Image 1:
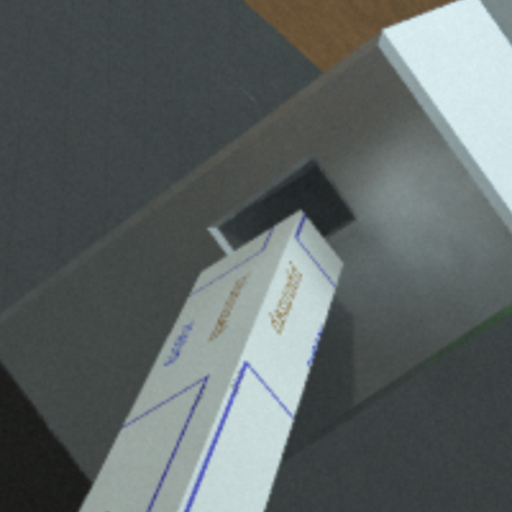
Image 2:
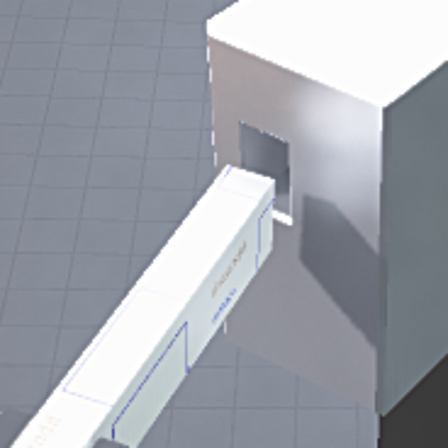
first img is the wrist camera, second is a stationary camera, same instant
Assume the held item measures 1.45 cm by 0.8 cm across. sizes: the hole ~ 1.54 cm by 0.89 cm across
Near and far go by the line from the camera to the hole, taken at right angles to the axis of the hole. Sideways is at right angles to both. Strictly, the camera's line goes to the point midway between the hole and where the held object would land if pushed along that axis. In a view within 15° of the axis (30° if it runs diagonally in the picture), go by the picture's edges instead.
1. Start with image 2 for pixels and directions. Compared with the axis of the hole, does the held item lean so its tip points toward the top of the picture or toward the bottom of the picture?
up
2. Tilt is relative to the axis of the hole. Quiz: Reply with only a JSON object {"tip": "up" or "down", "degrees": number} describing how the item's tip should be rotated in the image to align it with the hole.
{"tip": "down", "degrees": 11.2}
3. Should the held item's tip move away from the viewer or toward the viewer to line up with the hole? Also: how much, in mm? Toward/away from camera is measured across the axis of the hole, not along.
away, 2 mm
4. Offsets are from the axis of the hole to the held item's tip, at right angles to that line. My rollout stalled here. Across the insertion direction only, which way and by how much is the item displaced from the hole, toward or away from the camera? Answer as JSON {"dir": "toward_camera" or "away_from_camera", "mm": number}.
{"dir": "toward_camera", "mm": 2}
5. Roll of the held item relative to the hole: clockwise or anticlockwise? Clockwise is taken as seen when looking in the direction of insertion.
clockwise
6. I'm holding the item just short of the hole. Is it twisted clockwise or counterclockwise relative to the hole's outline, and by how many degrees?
Clockwise, 3.3 degrees.
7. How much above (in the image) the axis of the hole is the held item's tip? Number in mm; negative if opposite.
-3
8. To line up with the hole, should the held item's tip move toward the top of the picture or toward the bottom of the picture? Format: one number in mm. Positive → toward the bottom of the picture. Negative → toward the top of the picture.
-3
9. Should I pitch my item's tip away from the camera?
No.
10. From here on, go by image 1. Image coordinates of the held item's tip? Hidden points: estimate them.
[272, 267]
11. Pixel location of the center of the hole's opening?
[284, 225]
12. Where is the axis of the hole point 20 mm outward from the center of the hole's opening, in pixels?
[222, 267]
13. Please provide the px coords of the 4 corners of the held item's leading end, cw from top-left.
[201, 271], [301, 209], [343, 262], [244, 322]
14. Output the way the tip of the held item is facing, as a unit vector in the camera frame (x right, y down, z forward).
[0.04, -0.41, 0.91]
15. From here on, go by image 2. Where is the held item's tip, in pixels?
[250, 207]
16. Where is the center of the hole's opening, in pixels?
[265, 173]
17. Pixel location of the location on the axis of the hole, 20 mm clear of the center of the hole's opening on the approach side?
[188, 231]
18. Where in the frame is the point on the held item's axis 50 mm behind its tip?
[108, 403]
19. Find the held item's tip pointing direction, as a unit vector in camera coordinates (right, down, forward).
[0.27, -0.65, 0.71]
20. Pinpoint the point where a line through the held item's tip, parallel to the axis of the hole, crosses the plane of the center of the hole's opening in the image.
[281, 184]
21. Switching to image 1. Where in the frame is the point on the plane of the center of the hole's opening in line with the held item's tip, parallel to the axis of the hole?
[295, 249]
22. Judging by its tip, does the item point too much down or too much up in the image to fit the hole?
up
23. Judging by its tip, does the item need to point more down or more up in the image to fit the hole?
down
